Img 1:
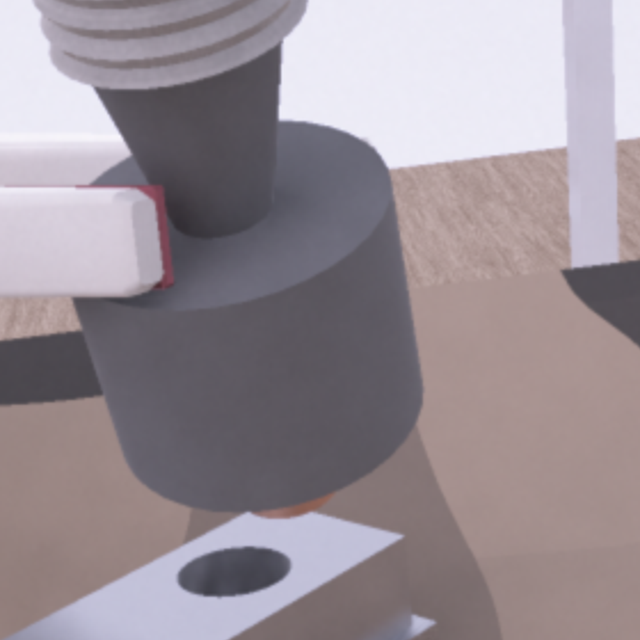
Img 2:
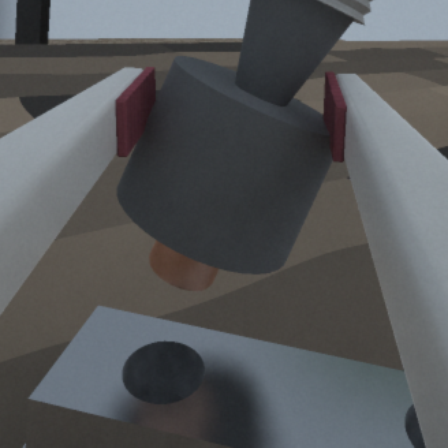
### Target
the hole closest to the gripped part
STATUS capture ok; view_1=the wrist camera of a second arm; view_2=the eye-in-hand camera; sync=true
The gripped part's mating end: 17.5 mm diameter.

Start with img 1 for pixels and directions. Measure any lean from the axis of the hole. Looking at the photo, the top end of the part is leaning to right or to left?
left
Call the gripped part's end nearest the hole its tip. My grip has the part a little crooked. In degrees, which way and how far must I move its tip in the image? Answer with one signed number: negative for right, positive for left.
5°
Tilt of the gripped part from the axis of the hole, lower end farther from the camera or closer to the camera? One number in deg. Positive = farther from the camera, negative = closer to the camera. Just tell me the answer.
+18
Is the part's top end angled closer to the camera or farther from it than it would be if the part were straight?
It's angled closer to the camera.
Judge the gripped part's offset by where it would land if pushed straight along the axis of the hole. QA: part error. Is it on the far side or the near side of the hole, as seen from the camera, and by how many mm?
Near side, 7.9 mm
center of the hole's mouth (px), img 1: (234, 571)
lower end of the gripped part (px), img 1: (288, 482)
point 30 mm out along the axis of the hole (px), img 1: (209, 397)
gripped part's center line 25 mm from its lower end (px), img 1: (257, 352)
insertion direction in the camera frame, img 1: [0.11, 0.88, 0.45]
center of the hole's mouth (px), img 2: (164, 370)
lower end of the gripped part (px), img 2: (180, 270)
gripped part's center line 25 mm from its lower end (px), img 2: (221, 180)
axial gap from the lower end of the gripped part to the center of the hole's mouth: 17.3 mm
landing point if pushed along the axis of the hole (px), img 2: (174, 331)
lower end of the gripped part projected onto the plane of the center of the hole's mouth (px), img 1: (300, 583)
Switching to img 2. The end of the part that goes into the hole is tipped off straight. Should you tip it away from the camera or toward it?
away
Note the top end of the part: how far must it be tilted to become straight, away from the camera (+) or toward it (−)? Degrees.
-5°
